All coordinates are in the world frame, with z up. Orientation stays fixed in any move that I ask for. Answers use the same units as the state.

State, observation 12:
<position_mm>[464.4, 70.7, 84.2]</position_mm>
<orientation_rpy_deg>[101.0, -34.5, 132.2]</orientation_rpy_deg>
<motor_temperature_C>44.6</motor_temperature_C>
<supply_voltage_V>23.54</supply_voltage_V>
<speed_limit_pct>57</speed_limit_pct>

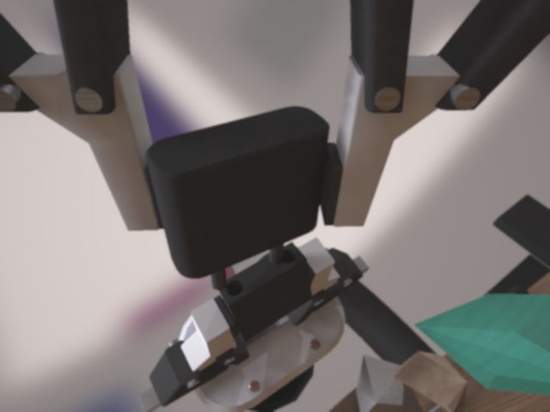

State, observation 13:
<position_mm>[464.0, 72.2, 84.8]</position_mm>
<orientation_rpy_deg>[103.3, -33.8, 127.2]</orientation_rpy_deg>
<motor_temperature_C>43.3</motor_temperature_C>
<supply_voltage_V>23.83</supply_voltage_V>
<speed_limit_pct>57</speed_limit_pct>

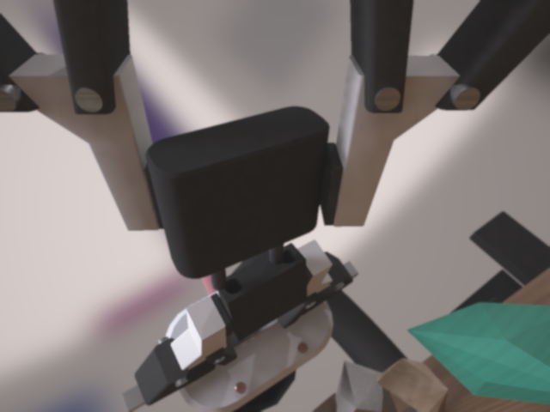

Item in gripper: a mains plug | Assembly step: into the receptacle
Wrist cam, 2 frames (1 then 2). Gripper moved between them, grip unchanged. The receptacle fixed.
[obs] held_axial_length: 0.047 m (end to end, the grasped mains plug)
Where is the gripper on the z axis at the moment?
84.8 mm

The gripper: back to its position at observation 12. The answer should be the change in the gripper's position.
[0.4, -1.5, -0.6]
